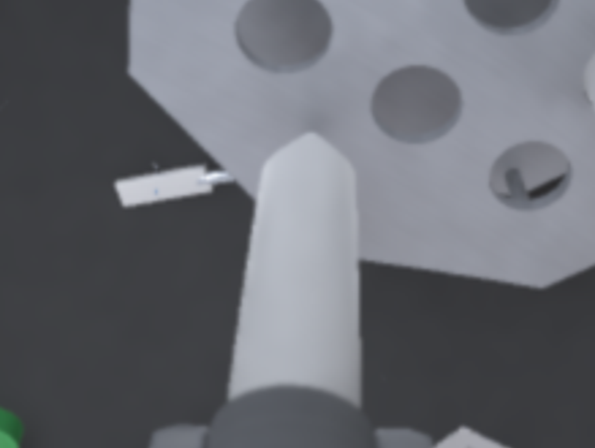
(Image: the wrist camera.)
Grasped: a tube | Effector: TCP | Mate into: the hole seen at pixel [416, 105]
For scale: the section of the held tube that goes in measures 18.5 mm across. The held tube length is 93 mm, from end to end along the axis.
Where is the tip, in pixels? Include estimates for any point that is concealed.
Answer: (311, 142)
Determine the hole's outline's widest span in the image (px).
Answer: 92 px
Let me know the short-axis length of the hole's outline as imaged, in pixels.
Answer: 78 px
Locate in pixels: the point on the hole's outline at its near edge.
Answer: (416, 65)
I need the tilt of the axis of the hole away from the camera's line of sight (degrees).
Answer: 29 degrees
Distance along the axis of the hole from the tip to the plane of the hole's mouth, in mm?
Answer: 4 mm
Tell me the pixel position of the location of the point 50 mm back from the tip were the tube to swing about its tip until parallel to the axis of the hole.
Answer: (301, 301)
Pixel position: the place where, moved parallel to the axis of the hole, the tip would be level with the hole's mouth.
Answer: (311, 133)
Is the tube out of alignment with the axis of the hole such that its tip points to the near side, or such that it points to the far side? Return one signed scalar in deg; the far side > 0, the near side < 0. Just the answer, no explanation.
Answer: 2
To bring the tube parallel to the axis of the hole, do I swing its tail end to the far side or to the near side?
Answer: Far side
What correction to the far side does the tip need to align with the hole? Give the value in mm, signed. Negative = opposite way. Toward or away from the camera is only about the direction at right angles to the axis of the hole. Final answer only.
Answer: -6
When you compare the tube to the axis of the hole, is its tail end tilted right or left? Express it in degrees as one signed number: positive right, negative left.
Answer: 0
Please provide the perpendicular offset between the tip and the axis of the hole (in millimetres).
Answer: 23 mm
